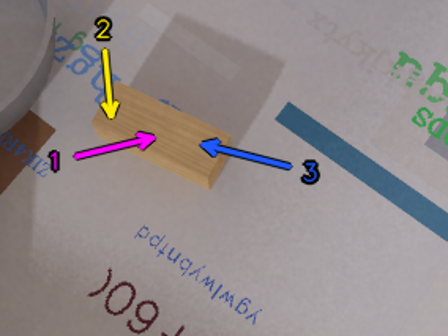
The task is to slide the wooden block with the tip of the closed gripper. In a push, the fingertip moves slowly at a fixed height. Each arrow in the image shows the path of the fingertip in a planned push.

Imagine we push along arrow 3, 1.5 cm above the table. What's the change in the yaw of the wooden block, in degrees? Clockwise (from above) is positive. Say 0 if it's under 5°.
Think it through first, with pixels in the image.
The push goes from [289, 166] to [203, 144].
In the image, it goes mostly left.
The center of mass is at [162, 135].
The push's line passes through the center of mass.
Pushing left, through the center of mass, slides it with almost no turn.
Answer: 0
